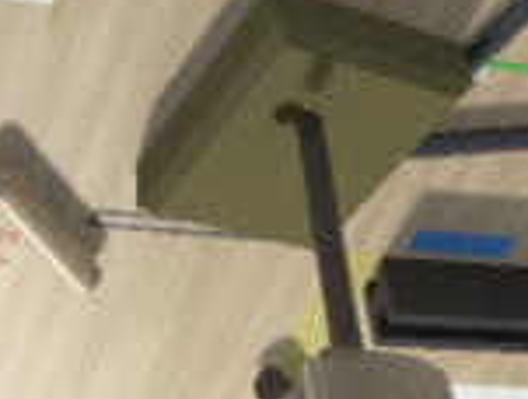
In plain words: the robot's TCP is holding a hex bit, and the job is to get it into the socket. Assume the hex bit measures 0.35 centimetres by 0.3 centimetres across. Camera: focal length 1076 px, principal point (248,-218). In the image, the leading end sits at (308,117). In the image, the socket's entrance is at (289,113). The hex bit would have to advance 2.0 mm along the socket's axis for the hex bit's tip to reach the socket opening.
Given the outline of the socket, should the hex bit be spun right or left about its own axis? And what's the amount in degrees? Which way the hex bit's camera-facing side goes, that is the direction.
Unclear from this view: somewhere between 32 deg left and 16 deg right. A closer look or another angle would help.
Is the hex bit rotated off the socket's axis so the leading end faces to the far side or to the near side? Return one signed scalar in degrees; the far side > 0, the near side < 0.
0
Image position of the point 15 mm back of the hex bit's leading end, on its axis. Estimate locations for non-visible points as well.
(325,221)
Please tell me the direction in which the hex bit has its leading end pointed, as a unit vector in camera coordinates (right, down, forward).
[-0.09, -0.56, 0.83]
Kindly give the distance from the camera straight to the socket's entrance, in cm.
14.8 cm
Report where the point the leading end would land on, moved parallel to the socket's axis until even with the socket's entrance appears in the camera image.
(305,104)
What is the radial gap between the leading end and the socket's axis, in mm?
3
